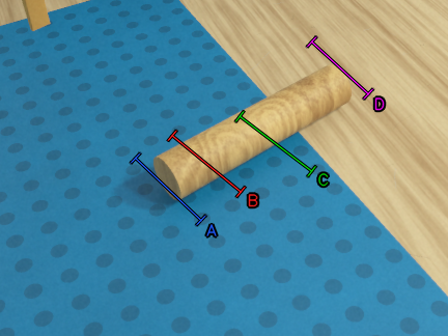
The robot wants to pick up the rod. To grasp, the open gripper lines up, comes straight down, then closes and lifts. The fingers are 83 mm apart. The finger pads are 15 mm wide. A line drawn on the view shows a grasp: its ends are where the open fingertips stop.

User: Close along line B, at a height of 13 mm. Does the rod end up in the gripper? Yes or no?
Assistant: Yes
